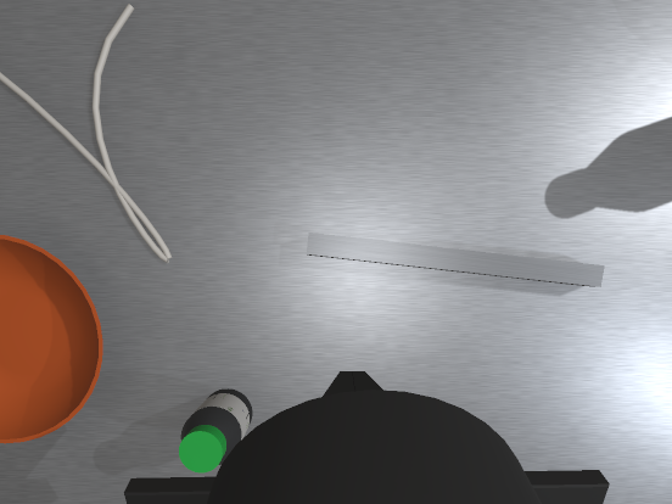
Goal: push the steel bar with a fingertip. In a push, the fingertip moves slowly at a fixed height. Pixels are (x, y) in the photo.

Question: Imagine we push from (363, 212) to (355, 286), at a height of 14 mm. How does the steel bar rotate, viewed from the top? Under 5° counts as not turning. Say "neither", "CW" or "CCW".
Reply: CCW
